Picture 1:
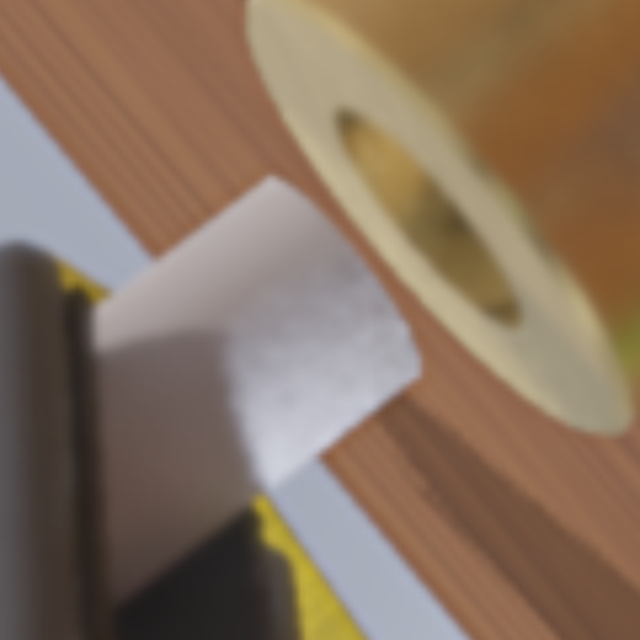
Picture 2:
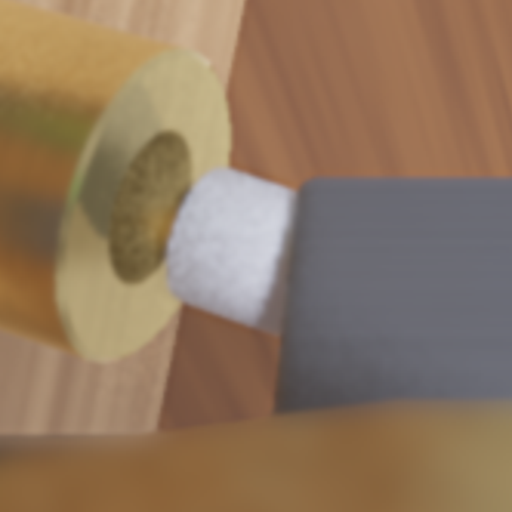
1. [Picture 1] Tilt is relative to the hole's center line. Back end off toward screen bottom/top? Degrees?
Toward screen top, 2°

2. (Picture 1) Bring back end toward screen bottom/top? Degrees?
Toward screen bottom, 2°
